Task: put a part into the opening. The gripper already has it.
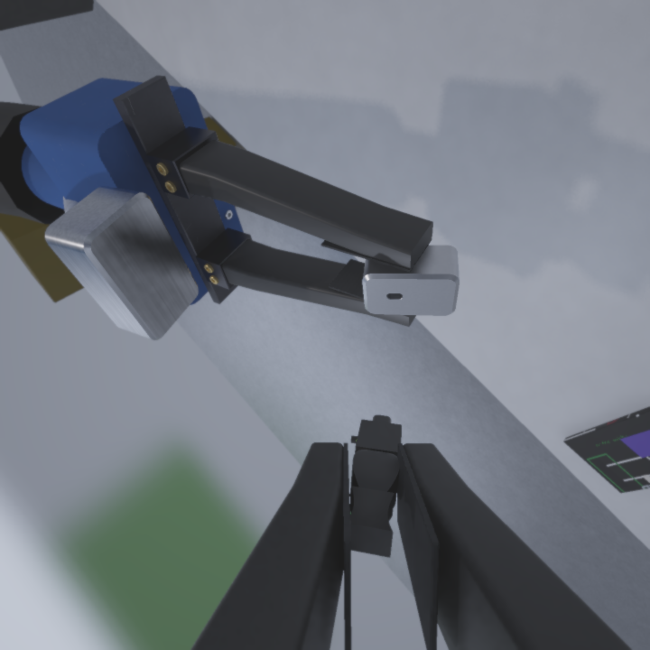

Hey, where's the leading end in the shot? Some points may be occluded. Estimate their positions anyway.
(382, 419)
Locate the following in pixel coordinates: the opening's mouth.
(394, 296)
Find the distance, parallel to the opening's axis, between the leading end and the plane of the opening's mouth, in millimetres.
46.2 mm
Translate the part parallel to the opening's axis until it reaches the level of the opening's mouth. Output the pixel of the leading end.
(391, 302)
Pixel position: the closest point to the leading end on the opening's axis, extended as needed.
(386, 414)
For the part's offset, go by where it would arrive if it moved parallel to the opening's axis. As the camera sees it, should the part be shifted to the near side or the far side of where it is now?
the near side
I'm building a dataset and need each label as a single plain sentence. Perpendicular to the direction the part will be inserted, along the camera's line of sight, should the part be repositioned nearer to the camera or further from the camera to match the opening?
It should be repositioned nearer to the camera.
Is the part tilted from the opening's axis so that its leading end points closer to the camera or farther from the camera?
Farther
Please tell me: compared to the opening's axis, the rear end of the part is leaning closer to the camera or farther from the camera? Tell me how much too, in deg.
Closer, 36°
